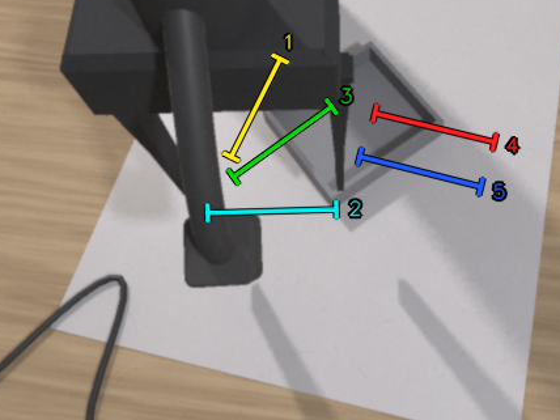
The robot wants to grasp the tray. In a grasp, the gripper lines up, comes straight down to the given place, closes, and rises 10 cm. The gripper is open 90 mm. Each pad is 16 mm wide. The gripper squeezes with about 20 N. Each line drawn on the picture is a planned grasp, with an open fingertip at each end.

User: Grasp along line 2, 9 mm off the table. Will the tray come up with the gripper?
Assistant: No
